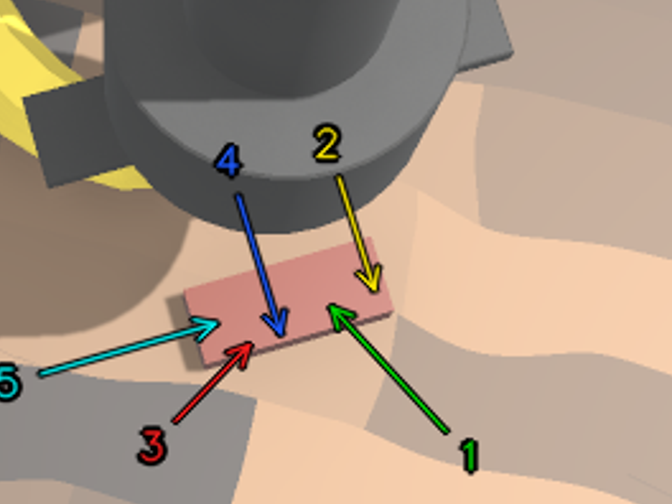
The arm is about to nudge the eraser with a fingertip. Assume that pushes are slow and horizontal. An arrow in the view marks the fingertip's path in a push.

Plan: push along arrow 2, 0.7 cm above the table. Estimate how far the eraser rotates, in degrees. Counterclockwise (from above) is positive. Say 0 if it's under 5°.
-27
